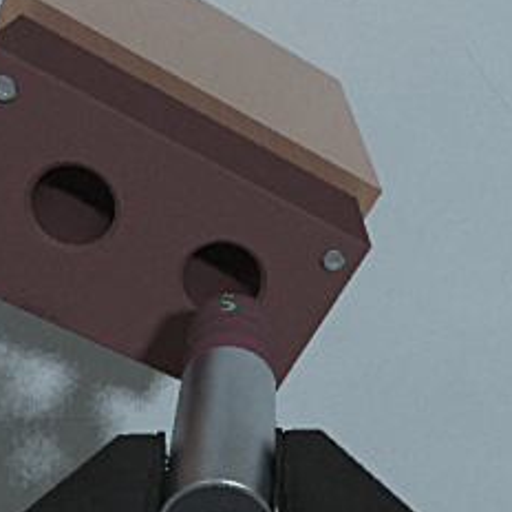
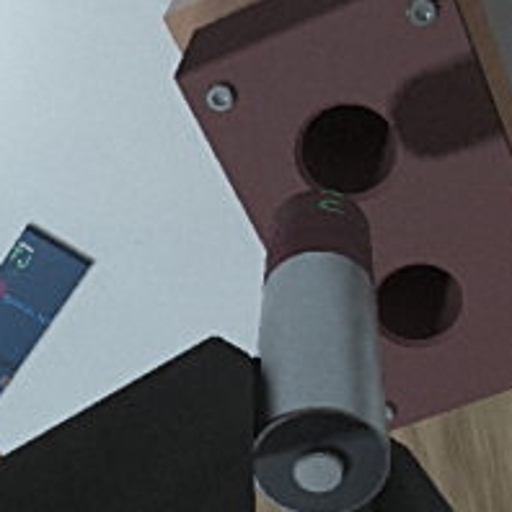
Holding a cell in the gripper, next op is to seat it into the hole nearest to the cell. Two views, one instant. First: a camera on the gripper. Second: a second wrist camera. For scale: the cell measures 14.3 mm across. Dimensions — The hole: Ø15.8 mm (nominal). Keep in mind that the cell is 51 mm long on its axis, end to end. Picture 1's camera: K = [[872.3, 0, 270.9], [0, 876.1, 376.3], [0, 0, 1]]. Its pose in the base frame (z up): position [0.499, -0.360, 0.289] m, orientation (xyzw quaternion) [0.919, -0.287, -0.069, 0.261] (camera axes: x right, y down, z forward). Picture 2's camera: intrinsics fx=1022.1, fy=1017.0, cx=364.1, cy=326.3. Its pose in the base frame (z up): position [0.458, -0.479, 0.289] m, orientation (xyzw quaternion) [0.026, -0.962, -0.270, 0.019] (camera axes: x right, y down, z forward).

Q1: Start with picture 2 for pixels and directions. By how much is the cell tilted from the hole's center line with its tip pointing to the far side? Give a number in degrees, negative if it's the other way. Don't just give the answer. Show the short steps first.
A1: If it were straight, the cell would be seen about 26° from end-on
It's seen about 27° from end-on
Its tail end leans 27 - 26 = 1° to the far side, so its tip points to the near side
Answer: -1
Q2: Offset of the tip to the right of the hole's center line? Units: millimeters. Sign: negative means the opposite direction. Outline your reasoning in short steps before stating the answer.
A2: Tip at x=319, y=234, hole at x=349, y=152
Gap along the axis ≈ 27.3 mm
Pushed straight in, it lands at x=321, y=160
Its miss has a component of 27.3 px left
Scale that way ≈ 6.16 px/mm
Offset = 27.3 / 6.16 = 4.4 mm
Answer: -4.4
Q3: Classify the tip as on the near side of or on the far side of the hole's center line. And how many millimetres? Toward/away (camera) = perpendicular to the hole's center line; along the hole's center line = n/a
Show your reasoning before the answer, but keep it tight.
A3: Picture 2: tip at x=319, y=234, hole at x=349, y=152
Picture 1: tip at x=232, y=331, hole at x=221, y=282
Let g be the gap along the axis, d the offset away from picture 2's camera, and s the offset to the right in picture 2
s ≈ -4.4 mm
In picture 2 it looks 11.3 mm out along the axis: 0.37 g + 0.93 d + 0.03 s = 11.3
In picture 1 it looks 8.0 mm out along the axis: 0.43 g - 0.68 d + 0.6 s = 8.0
Solving: g = 27.1 mm, d = 1.5 mm
Answer: far side, 1.5 mm
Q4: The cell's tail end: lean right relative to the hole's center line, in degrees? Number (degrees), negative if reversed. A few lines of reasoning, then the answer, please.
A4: Tip at x=319, y=234
50 mm back along its center line: x=319, y=466
If it were straight, that would be at x=311, y=459
The difference has a component of 7.0 px right
At about 10.16 px/mm, that's 7.0 / 10.16 = 0.7 mm
Its tail end leans asin(0.7 / 50) = 1° that way, so its tip points left
Answer: 1
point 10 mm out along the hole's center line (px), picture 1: x=220, y=305
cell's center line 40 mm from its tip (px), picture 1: x=221, y=478
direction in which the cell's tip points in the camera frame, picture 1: [0.00, -0.51, 0.86]
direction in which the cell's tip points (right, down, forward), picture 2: [-0.04, -0.54, 0.84]
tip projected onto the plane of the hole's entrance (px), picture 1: x=234, y=264
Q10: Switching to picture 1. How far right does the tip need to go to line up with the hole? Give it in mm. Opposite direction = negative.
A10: -2.4
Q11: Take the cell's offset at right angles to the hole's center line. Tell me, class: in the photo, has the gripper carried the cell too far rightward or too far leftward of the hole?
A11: It has carried it too far rightward.
